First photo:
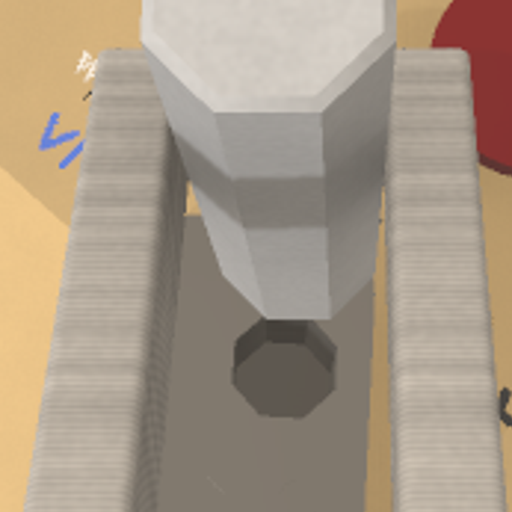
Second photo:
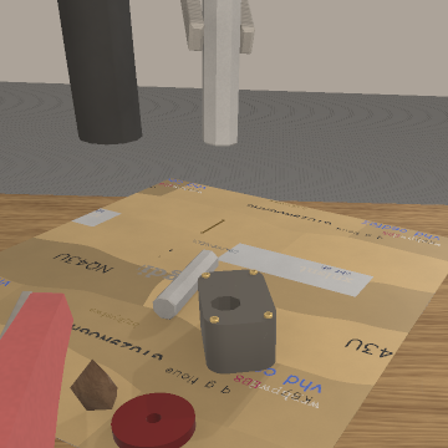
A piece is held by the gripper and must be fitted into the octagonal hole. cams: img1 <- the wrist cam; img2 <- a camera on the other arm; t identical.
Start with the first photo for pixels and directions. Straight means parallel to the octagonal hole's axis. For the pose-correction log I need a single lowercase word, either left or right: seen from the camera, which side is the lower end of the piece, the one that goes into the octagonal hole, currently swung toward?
right

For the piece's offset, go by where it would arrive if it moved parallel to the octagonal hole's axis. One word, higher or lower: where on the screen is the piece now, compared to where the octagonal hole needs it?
lower
